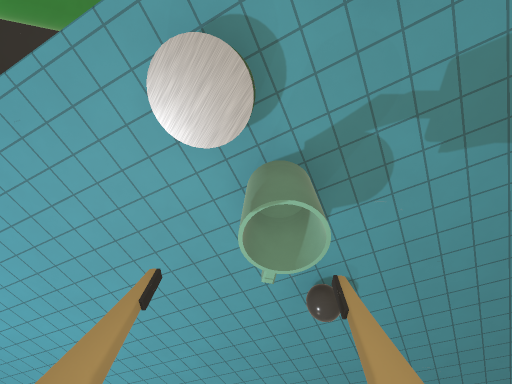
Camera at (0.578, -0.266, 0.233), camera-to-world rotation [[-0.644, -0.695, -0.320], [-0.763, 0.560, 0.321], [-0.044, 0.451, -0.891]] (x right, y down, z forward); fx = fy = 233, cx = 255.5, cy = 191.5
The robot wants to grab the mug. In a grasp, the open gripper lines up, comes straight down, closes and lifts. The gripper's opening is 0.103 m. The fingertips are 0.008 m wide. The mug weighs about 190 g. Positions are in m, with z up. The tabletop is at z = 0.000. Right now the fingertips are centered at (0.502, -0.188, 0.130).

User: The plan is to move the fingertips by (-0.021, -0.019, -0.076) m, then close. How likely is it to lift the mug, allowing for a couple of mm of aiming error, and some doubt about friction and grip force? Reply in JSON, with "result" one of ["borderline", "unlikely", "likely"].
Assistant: {"result": "likely"}

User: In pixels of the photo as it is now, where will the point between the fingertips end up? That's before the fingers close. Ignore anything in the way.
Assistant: (283, 214)

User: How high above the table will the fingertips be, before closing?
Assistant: 0.054 m

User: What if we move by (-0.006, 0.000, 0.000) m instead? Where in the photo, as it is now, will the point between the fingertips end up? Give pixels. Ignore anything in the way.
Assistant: (252, 281)

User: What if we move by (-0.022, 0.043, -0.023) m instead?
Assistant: (226, 293)

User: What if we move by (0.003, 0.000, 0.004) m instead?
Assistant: (241, 278)

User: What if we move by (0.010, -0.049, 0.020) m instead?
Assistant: (310, 248)
